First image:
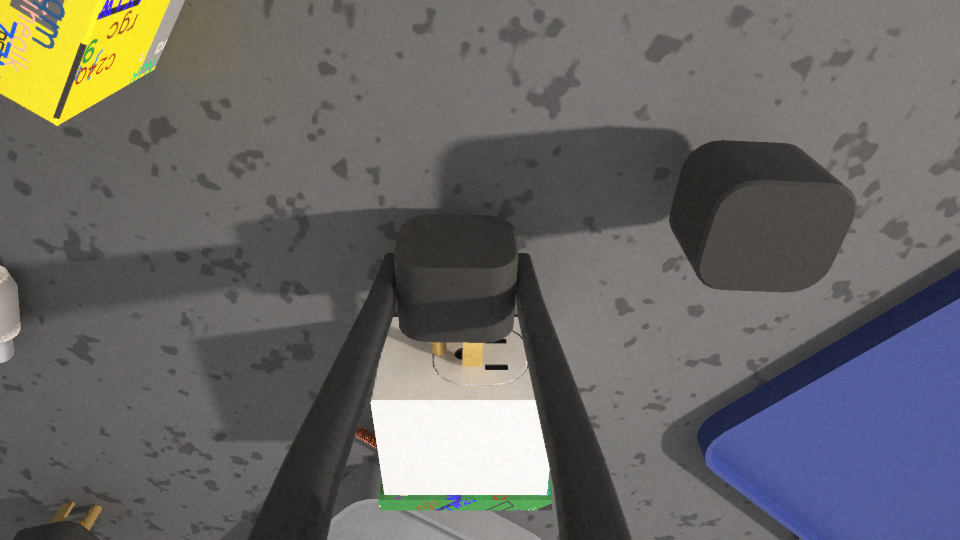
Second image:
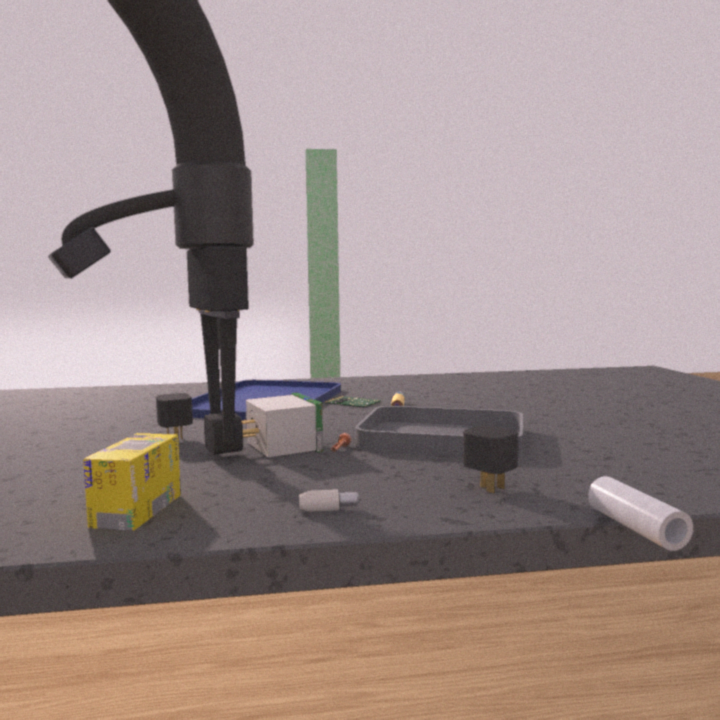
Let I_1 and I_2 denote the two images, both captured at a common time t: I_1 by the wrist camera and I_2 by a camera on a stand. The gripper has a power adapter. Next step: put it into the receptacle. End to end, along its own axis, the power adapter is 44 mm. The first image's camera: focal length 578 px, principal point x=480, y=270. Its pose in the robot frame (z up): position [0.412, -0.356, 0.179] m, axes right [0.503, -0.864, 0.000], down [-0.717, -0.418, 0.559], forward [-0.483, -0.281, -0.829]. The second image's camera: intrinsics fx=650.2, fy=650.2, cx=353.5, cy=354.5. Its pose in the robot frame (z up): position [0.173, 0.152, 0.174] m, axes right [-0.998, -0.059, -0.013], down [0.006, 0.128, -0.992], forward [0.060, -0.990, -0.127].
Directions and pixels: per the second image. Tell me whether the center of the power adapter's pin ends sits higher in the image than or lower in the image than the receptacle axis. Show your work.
Leading end at x=256, y=429, receptacle at x=254, y=426
Gap along the axis ≈ 0.3 mm
Pushed straight in, it lands at x=257, y=429
Its miss has a component of 2.5 px toward the bottom of the picture
Scale that way ≈ 1.11 px/mm
Offset = 2.5 / 1.11 = 2.3 mm
Final answer: Lower
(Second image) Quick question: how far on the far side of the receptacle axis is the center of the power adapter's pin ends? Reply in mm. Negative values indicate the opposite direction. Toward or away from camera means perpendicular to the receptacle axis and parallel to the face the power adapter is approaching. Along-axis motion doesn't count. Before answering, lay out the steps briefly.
The second image: leading end at x=256, y=429, receptacle at x=254, y=426
The first image: leading end at x=457, y=352, receptacle at x=480, y=353
Let g be the gap along the axis, d the offset away from the second image's camera, and s the offset downward in the second image
s ≈ 2.3 mm
In the second image it looks -1.9 mm out along the axis: 0.95 g + 0.3 d = -1.9
In the first image it looks -7.8 mm across the axis (right is positive): 0.97 d - 0.24 s = -7.8
Solving: g = 0.4 mm, d = -7.5 mm
Final answer: -7.5
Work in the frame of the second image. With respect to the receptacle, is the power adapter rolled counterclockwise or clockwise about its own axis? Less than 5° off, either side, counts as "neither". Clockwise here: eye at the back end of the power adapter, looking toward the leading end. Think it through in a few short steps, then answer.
Across its leading end, its midline runs from x=256, y=421 to x=257, y=436
Matched to the receptacle, that would run from x=256, y=421 to x=257, y=436
So it's rolled about 0°
Final answer: neither
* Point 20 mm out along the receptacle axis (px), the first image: x=480, y=306
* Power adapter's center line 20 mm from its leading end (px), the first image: x=457, y=304
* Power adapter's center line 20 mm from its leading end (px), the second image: x=235, y=431
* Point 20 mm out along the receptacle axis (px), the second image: x=233, y=429
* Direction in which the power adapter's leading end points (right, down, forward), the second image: [0.90, -0.07, 0.43]
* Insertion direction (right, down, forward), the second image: [0.89, -0.07, 0.45]
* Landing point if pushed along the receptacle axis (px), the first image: x=457, y=352
